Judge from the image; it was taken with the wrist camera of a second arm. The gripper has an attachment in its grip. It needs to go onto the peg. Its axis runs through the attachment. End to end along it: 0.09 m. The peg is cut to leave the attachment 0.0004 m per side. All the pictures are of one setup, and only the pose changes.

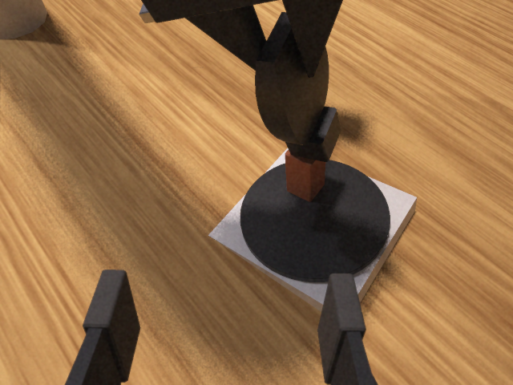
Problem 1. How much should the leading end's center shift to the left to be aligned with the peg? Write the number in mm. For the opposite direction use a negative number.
7
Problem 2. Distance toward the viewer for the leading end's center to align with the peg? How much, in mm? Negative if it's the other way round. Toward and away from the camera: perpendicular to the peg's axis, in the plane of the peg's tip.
3
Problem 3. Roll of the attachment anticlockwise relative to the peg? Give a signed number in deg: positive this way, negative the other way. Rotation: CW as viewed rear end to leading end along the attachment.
9
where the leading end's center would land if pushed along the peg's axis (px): [315, 147]

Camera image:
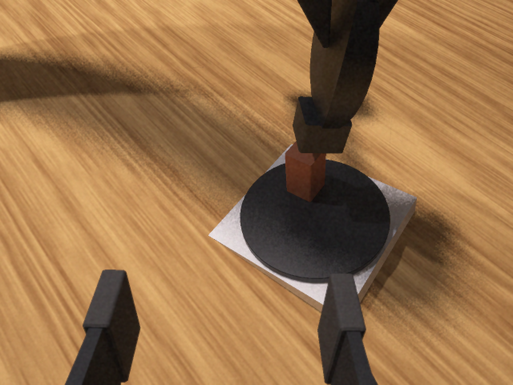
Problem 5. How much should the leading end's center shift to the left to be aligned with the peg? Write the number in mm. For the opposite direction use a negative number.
7
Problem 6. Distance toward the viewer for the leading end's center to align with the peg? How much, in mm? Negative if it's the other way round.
-9
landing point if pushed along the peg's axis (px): [316, 160]

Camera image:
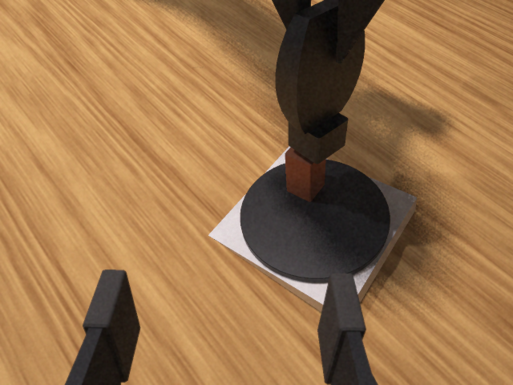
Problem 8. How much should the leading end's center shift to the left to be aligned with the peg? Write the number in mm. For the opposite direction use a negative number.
7
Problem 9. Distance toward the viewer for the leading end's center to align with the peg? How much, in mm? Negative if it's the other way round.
0
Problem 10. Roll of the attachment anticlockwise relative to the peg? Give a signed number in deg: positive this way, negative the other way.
-13
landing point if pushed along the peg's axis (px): [316, 150]

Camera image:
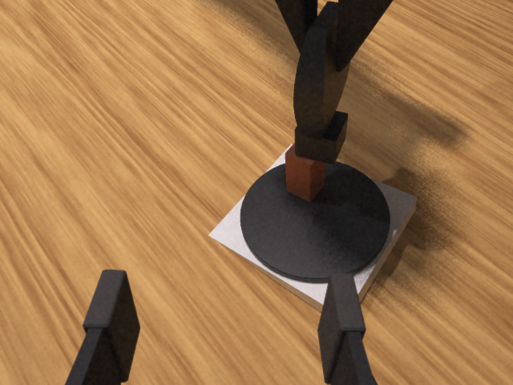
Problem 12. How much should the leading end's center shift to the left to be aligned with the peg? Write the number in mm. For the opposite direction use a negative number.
10
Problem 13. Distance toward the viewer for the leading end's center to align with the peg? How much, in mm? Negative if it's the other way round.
4
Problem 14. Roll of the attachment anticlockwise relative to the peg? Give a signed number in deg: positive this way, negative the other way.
12
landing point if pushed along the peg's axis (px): [320, 146]

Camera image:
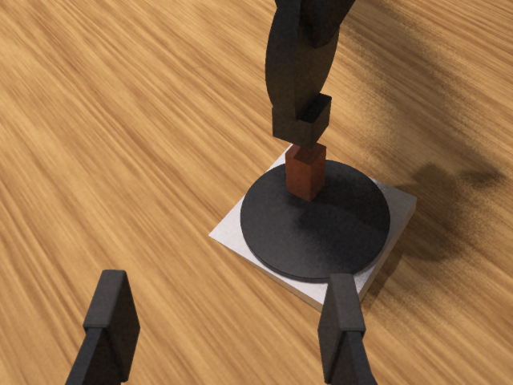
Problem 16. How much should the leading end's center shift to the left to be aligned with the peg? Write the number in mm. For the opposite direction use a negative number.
-3
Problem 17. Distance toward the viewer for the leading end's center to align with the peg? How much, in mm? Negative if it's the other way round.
-2
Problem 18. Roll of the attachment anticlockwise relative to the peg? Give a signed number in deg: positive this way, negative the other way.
6
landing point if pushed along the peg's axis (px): [301, 152]

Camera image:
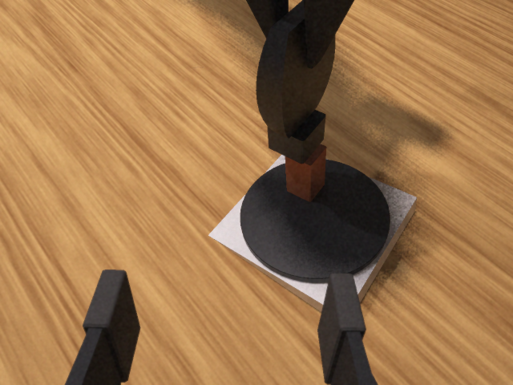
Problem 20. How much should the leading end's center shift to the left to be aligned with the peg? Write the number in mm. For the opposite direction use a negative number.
-6
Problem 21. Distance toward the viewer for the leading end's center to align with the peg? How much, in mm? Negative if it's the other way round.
0
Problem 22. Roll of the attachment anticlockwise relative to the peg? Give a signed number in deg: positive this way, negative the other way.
0
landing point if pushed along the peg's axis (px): [296, 150]

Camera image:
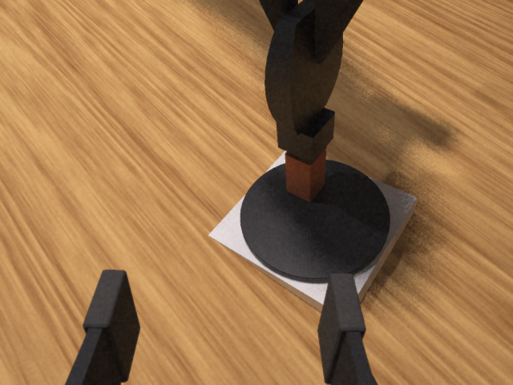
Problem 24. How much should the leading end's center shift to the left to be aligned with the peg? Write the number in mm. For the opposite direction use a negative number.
0
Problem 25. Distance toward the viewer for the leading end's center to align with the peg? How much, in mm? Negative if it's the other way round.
0
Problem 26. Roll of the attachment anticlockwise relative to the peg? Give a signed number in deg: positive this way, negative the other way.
0
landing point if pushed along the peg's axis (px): [305, 150]

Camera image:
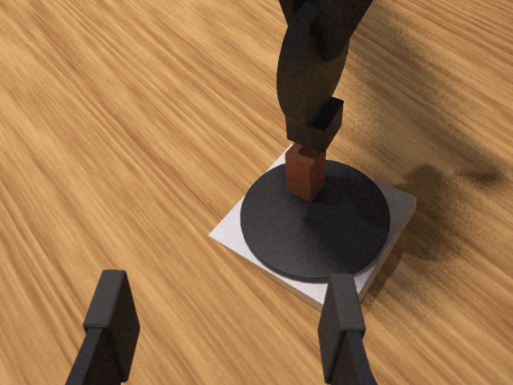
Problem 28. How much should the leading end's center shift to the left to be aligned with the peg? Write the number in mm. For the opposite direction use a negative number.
6
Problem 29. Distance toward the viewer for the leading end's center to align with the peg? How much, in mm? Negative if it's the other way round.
4
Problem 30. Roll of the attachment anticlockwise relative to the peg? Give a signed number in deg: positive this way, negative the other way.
4
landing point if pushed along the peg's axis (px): [314, 145]
